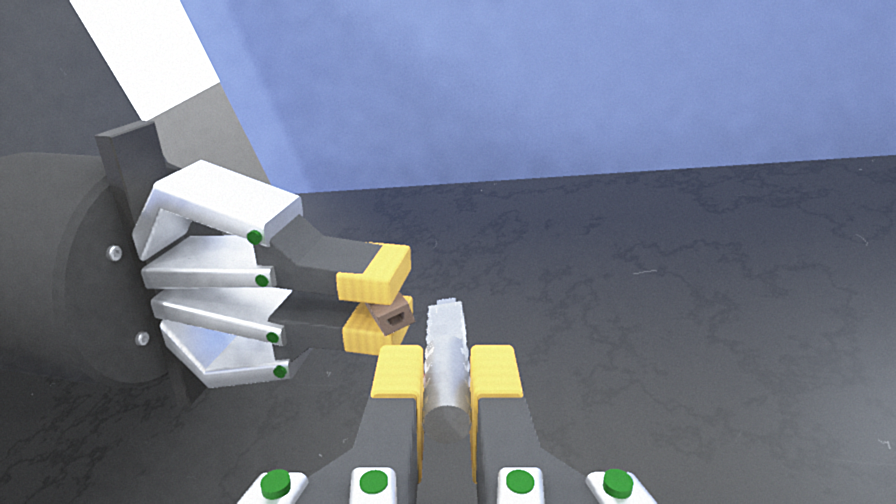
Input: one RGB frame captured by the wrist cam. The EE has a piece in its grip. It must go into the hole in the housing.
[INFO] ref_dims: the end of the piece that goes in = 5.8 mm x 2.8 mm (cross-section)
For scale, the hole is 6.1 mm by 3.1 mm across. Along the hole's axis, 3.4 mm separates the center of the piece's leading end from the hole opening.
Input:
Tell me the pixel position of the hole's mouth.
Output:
(396, 319)

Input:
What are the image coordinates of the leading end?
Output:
(446, 302)

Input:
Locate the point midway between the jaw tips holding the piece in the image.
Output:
(446, 389)

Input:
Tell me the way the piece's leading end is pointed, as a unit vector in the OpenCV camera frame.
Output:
[0.00, -0.38, 0.93]

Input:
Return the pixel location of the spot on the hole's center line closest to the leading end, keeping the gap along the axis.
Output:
(399, 323)

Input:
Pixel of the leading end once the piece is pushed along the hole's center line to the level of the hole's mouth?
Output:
(443, 299)

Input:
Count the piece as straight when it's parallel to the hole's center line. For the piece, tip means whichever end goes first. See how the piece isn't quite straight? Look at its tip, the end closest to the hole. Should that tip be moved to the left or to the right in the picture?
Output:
Left

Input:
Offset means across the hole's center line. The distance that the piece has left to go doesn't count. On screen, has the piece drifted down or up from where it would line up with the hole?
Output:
Up

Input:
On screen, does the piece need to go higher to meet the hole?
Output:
No

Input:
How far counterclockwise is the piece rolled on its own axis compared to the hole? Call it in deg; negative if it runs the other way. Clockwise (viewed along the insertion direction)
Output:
-8

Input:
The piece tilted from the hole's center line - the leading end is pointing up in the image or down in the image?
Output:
Up

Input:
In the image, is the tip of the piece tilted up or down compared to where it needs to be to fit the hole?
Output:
up

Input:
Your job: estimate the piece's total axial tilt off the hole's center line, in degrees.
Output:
22 degrees

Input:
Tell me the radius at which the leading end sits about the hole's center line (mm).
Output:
15.9 mm
